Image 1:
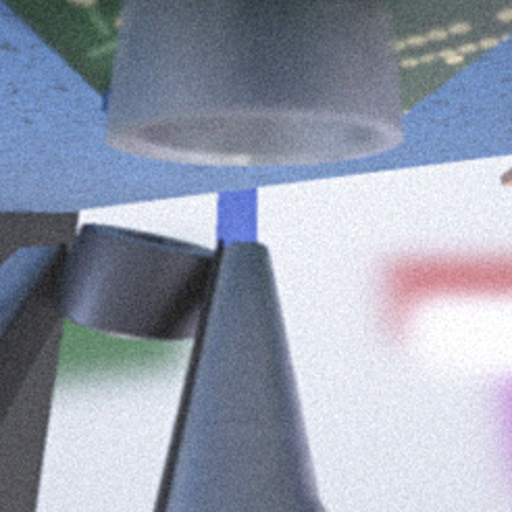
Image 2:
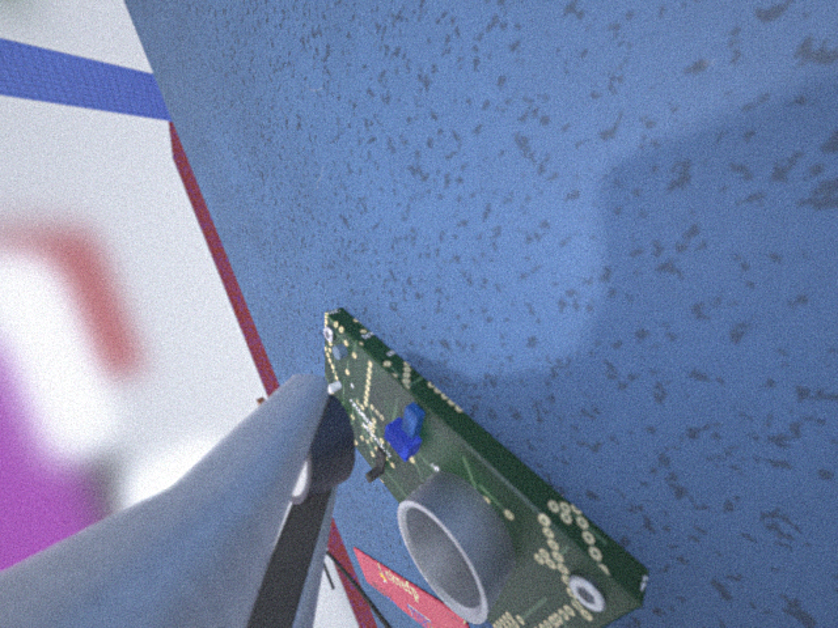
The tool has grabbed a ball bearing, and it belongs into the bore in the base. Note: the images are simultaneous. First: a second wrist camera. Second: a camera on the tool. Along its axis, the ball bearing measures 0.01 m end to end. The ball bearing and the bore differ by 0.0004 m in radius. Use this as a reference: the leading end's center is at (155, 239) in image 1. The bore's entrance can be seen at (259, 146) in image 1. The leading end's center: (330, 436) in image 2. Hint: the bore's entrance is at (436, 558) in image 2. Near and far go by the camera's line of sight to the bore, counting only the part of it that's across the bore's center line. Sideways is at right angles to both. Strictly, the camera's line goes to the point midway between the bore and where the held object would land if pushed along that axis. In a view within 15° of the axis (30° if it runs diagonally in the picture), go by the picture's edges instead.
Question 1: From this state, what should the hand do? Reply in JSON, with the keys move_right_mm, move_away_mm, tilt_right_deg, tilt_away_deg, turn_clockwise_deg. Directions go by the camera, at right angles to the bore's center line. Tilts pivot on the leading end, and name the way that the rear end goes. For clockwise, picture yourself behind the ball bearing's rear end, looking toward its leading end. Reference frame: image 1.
{"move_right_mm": 10.9, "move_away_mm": -33.3, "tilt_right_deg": 14, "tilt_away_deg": -4, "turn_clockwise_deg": 0}
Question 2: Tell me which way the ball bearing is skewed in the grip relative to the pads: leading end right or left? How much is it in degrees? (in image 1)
right, 15°
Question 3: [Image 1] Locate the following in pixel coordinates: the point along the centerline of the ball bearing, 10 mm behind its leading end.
(131, 314)
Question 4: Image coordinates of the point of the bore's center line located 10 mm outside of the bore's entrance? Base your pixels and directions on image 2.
(402, 600)
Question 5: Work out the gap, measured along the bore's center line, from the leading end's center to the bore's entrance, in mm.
8.1 mm
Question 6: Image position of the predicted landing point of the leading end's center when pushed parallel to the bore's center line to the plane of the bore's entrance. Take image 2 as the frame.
(358, 419)
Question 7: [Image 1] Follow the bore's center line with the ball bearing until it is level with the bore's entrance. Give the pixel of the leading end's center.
(160, 183)
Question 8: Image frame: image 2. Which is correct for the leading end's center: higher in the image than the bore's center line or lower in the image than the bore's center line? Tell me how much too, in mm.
higher, 34.8 mm
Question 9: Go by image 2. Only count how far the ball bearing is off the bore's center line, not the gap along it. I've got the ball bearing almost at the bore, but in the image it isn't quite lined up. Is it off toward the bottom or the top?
top
